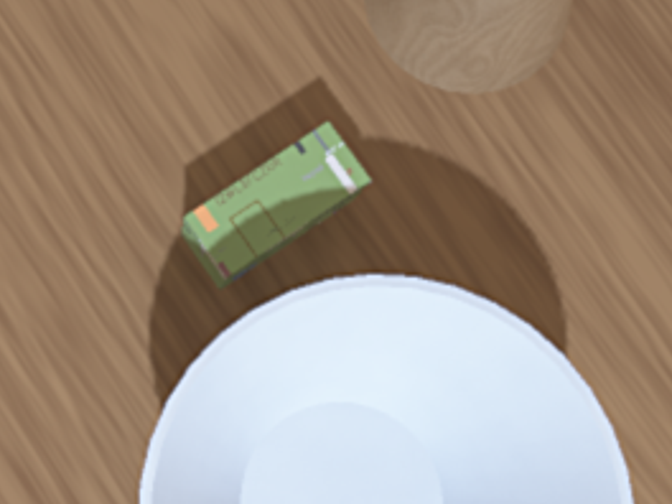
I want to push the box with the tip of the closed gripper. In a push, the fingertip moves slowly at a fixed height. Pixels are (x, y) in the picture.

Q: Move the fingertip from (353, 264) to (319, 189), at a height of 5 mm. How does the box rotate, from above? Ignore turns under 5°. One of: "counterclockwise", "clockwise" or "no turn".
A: counterclockwise
